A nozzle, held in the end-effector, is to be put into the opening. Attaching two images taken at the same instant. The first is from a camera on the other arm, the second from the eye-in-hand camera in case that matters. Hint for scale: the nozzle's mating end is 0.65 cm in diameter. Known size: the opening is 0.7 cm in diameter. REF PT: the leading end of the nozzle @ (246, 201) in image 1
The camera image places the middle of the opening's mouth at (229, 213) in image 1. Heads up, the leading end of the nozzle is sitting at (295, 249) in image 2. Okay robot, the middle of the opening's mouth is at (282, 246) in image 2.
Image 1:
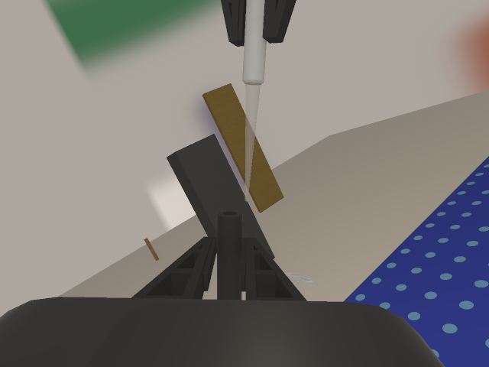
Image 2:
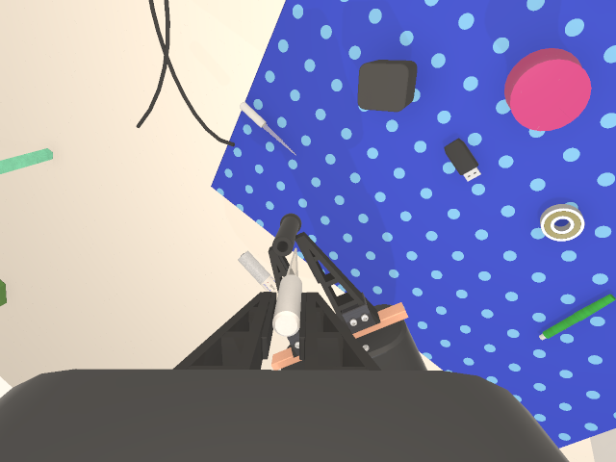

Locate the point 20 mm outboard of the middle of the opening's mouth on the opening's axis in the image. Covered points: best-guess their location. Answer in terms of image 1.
(230, 172)
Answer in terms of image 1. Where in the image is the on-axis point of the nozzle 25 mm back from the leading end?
(249, 147)
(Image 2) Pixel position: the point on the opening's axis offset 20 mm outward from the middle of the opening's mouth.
(278, 257)
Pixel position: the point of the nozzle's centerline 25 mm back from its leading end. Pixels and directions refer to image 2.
(294, 263)
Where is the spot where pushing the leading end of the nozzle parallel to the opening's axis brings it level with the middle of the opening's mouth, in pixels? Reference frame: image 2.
(296, 245)
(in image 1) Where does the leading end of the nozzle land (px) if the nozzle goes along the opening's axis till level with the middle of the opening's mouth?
(246, 215)
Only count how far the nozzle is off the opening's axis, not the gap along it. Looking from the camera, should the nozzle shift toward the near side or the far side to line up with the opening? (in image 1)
Far side
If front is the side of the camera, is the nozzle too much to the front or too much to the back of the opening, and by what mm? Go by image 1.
Too much to the front, 3.1 mm.
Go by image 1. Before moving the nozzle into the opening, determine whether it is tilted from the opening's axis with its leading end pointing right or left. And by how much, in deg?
2° left
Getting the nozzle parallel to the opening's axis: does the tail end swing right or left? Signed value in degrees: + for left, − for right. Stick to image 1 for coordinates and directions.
2
